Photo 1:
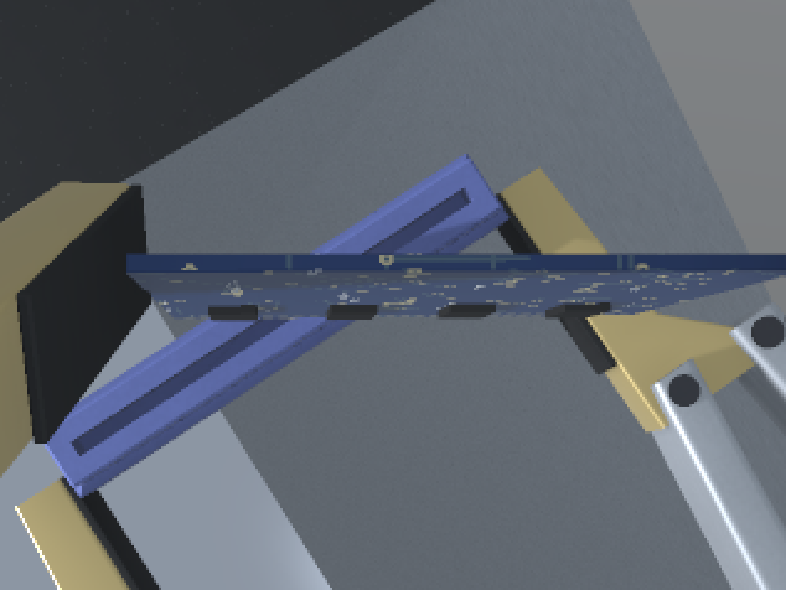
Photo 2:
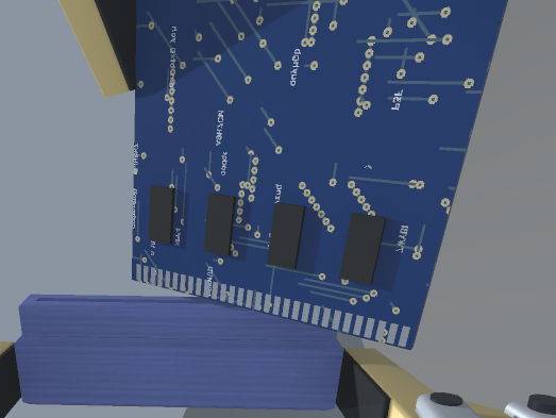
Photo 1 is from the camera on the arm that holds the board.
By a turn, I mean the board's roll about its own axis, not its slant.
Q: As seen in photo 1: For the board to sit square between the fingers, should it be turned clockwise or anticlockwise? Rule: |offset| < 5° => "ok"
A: ok
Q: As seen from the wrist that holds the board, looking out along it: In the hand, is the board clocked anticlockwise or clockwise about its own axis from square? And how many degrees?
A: Anticlockwise, 3°
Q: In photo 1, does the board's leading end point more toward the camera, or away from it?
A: Away
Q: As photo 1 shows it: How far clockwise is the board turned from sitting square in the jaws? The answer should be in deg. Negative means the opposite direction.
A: -3
